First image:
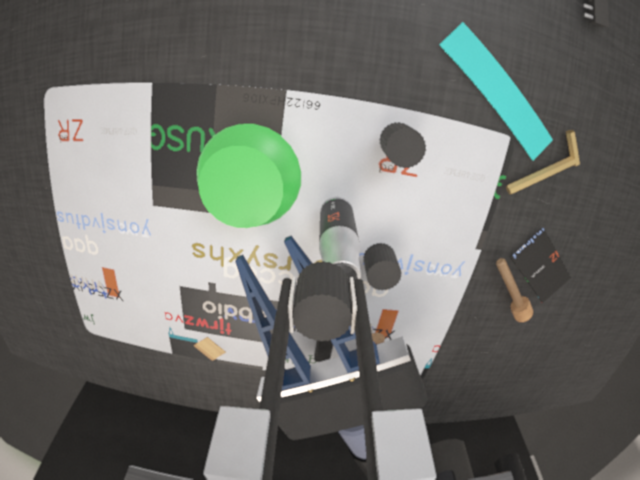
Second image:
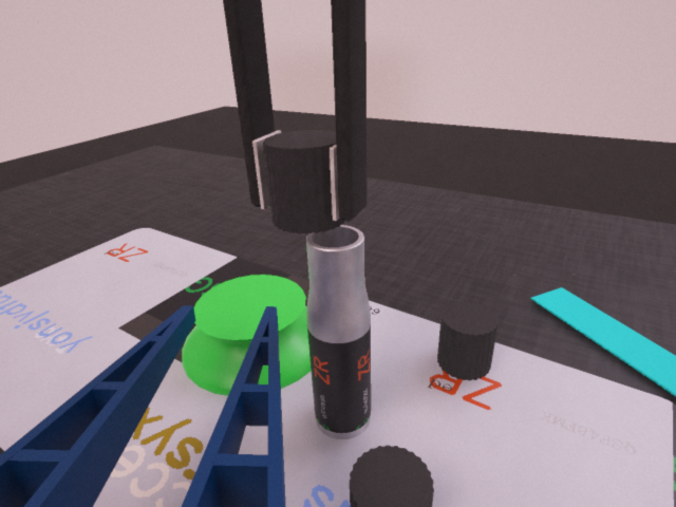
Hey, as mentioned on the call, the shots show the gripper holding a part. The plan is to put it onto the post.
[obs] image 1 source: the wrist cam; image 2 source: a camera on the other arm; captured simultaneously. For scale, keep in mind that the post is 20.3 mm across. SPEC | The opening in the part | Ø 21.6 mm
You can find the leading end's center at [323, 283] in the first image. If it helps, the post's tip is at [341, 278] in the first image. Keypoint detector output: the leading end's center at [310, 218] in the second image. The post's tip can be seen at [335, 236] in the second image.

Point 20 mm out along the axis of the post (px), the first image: [343, 301]
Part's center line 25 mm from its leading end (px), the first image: [321, 315]
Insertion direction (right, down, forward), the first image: [0.01, -0.46, 0.89]
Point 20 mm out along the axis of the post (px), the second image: [332, 181]
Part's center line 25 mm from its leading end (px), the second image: [304, 147]
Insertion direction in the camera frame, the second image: [0.04, 0.88, 0.47]
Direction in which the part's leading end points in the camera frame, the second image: [0.04, 0.89, 0.46]
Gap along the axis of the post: 5.5 mm
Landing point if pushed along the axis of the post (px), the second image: [311, 232]
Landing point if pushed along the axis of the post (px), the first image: [323, 277]
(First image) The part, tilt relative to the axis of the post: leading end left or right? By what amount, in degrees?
Right, 1°
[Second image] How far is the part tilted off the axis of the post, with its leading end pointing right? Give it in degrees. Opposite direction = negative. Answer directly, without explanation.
0
